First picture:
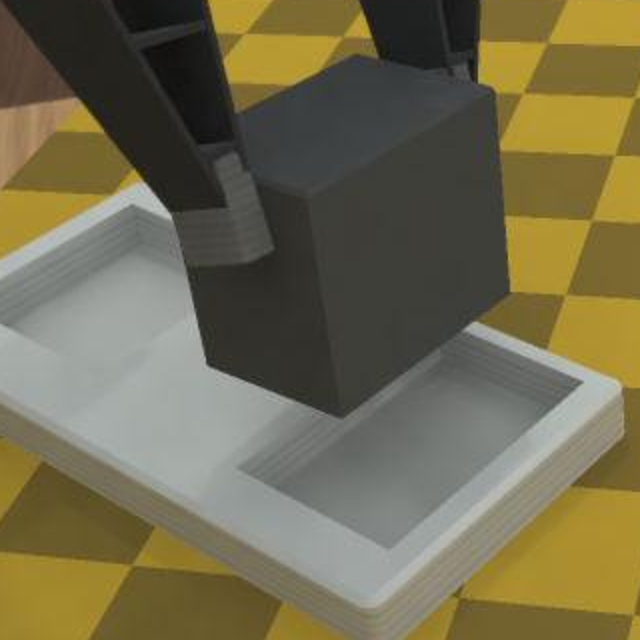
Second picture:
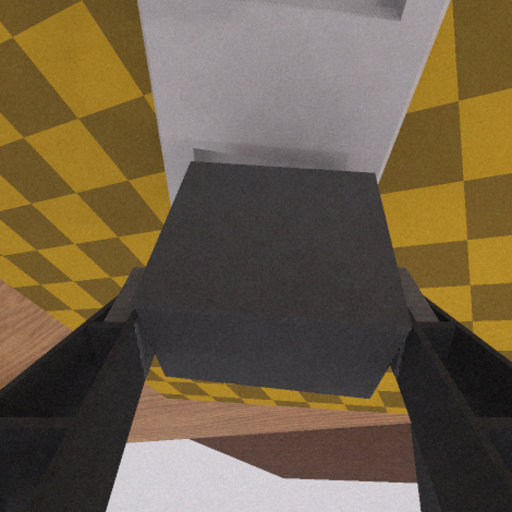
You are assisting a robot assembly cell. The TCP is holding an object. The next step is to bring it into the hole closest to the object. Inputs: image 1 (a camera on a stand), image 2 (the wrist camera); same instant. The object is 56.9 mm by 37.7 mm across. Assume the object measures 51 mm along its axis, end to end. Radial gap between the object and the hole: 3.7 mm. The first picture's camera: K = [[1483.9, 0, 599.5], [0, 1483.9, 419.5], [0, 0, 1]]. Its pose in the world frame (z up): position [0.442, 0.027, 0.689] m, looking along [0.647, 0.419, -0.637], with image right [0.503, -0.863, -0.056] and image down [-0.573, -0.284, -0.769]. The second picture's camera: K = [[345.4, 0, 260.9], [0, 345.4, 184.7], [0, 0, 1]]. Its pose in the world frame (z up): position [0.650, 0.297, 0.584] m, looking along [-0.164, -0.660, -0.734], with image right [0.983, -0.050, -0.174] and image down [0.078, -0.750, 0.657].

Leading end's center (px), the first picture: (364, 332)
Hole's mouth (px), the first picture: (414, 423)
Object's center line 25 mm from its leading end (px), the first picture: (349, 230)
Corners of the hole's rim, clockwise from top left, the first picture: (235, 467), (435, 318), (584, 381), (389, 550)
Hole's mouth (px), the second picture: (272, 204)
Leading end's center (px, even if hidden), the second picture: (279, 208)
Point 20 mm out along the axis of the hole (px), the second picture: (263, 241)
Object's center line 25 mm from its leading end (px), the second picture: (273, 268)
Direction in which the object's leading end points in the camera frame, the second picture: [0.10, -0.65, 0.75]
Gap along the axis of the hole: 16.5 mm
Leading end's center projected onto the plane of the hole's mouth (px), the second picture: (284, 177)
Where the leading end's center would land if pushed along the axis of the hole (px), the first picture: (375, 391)

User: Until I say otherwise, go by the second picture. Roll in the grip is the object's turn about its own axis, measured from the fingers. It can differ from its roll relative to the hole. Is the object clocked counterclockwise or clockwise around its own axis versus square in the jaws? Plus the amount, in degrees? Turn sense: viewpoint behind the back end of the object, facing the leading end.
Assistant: 0°

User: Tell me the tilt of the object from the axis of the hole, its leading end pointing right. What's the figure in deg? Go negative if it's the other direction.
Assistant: -4

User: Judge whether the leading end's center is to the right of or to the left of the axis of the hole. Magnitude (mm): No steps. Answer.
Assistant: 2.9 mm right

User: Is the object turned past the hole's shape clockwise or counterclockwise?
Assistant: counterclockwise

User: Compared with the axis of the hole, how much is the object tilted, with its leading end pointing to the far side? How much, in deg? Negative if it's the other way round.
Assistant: 2

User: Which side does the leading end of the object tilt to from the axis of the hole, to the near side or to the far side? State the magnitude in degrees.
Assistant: 2° to the far side

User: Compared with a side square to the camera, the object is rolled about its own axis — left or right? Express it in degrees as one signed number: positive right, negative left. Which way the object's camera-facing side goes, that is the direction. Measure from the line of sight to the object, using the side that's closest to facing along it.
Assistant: -1

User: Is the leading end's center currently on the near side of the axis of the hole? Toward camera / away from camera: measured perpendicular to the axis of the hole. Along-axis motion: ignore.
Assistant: Yes

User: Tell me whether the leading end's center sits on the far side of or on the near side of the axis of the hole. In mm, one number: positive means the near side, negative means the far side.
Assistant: 15.3

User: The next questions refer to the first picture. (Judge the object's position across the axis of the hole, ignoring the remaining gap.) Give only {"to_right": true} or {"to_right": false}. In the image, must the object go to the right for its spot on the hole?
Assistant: {"to_right": true}

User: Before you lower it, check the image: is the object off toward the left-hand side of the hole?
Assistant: Yes
